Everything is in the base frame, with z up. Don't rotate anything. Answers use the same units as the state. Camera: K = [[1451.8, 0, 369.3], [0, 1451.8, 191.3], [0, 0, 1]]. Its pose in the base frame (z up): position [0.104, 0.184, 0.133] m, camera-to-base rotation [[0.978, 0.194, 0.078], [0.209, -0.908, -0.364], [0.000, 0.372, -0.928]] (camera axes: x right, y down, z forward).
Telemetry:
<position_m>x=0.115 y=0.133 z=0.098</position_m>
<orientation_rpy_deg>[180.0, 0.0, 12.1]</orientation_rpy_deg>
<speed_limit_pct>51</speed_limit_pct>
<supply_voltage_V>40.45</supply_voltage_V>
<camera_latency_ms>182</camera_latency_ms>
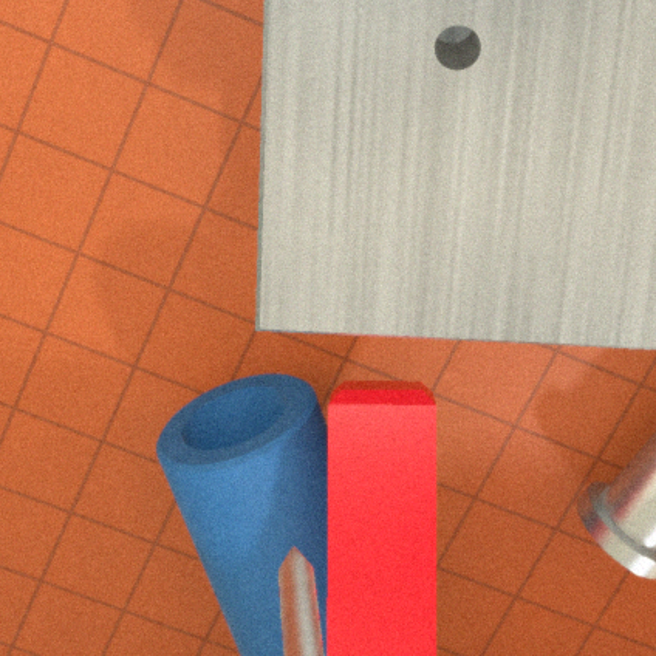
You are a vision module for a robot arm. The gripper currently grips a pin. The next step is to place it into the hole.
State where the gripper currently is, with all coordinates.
x=0.115 y=0.133 z=0.098
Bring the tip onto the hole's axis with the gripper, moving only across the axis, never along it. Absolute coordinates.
x=0.121 y=0.161 z=0.098
